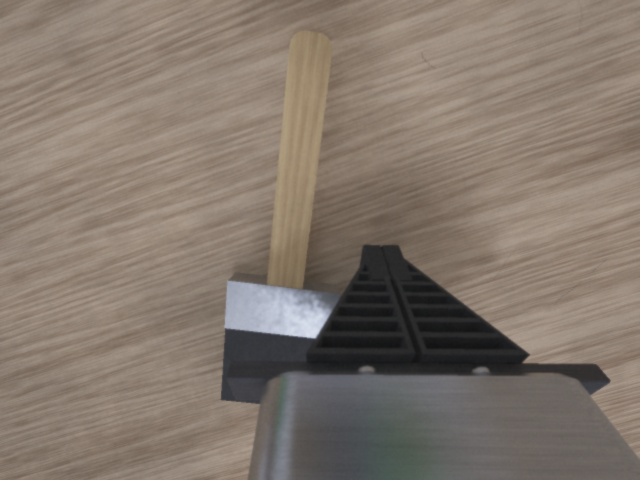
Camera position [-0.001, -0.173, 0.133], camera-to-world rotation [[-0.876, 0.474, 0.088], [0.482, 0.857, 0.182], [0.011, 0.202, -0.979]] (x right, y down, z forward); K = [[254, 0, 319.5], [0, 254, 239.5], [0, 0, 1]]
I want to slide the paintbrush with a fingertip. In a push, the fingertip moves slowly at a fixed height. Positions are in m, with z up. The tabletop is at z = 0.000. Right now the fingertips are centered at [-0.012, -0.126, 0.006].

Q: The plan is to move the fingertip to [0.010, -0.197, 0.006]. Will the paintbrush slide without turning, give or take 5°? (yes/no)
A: no
